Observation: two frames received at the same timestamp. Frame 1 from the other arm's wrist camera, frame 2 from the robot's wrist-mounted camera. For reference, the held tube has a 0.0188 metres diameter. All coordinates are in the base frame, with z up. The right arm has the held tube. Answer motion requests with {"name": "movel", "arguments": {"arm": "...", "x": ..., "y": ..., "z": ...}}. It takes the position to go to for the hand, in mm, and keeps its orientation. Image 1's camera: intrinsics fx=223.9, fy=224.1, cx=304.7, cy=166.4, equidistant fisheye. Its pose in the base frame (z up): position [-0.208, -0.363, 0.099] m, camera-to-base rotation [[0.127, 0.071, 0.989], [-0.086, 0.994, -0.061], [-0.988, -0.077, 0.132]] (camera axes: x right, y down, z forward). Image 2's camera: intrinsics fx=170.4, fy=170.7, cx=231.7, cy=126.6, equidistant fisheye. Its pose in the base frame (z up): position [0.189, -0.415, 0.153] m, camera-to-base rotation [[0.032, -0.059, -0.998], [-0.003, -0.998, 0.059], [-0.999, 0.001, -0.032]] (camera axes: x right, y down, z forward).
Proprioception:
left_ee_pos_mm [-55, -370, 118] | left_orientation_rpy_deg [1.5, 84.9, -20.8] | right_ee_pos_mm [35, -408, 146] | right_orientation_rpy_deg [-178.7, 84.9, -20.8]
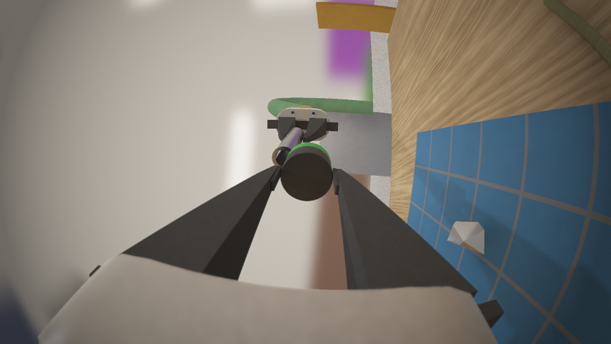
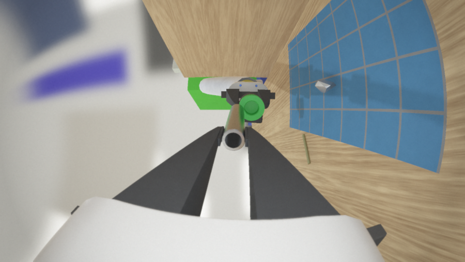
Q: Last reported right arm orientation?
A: [-178.7, 84.9, -20.8]

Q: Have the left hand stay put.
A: {"name": "movel", "arguments": {"arm": "left", "x": -55, "y": -370, "z": 118}}
